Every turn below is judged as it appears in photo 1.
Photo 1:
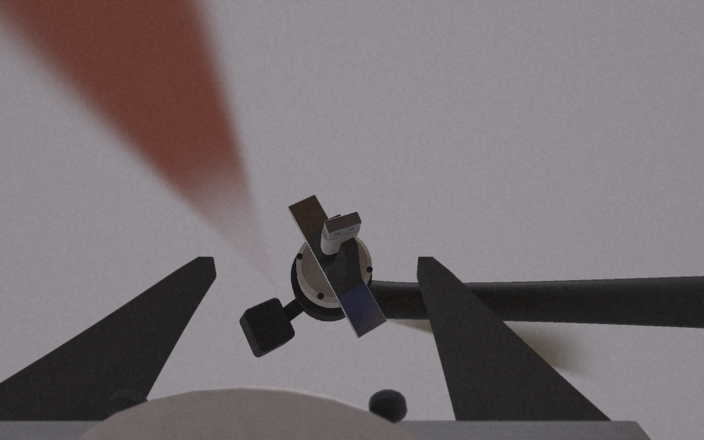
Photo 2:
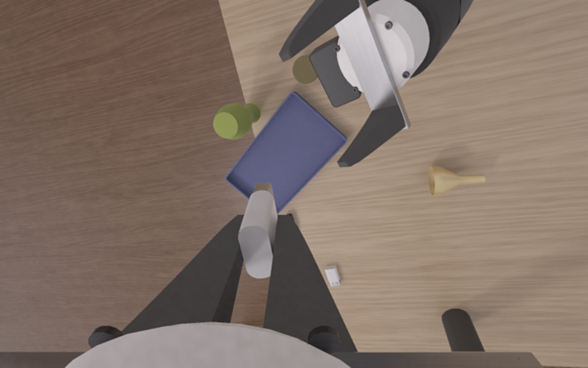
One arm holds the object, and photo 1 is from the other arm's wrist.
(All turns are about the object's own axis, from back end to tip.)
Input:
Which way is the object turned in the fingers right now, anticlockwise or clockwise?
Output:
clockwise

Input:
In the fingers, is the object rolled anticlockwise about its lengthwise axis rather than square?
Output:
no
